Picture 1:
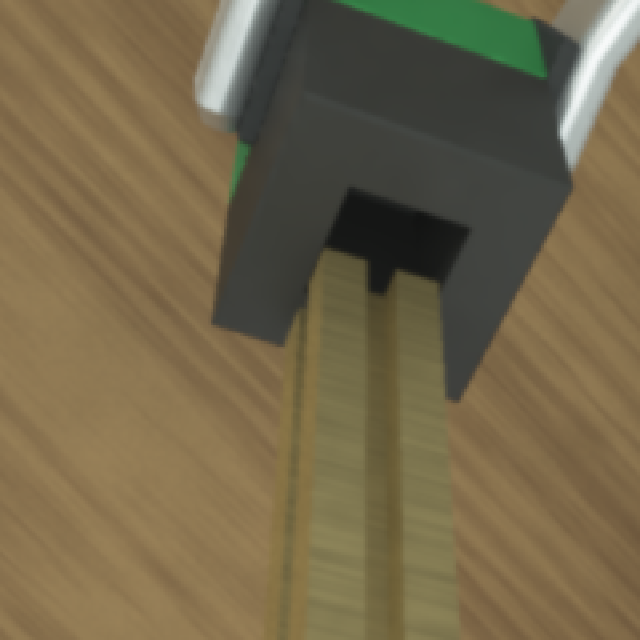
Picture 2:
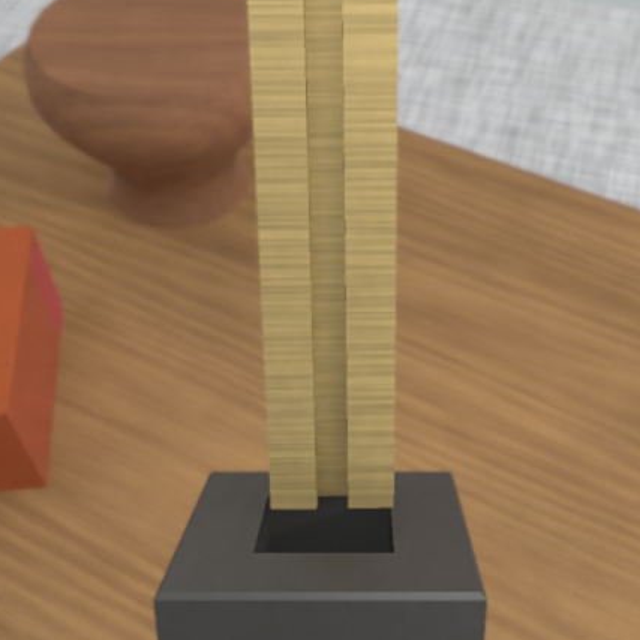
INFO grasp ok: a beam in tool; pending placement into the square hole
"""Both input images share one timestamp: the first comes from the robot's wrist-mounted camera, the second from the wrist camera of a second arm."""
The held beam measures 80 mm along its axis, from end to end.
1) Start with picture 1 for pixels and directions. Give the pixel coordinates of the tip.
(361, 312)

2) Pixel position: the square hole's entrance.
(386, 260)

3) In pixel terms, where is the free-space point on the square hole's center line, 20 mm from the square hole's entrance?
(390, 405)

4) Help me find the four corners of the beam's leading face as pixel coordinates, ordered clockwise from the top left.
(324, 247), (438, 283), (395, 373), (285, 341)

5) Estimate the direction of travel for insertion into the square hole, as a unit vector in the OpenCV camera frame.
[0.00, -0.60, 0.80]

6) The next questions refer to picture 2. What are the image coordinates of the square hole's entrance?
(326, 522)

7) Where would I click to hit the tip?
(332, 486)

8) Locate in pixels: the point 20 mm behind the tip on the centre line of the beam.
(328, 249)

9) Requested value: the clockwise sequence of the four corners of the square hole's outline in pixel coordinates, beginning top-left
(267, 496), (389, 496), (394, 553), (252, 553)

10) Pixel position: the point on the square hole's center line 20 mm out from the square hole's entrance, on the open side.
(322, 275)

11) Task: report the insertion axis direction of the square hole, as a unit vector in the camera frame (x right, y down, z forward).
[0.00, 0.93, 0.38]

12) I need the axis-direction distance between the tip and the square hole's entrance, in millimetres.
1.2

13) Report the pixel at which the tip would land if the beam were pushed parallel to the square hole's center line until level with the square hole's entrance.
(333, 498)

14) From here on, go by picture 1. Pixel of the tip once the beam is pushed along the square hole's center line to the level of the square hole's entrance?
(360, 304)

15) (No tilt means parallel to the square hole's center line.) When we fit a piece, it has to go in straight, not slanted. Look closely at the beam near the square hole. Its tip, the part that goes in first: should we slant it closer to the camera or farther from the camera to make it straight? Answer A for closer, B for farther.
B

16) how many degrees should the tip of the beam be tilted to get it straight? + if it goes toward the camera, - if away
-2°

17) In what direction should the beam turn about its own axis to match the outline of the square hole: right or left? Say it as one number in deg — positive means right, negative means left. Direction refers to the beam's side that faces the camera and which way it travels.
+1

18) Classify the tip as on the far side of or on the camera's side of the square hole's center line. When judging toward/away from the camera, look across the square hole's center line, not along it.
Far side

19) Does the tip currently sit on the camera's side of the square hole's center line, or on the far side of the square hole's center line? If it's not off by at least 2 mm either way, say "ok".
Far side

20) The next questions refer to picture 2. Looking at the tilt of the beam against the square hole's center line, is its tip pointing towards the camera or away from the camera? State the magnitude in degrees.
2° towards
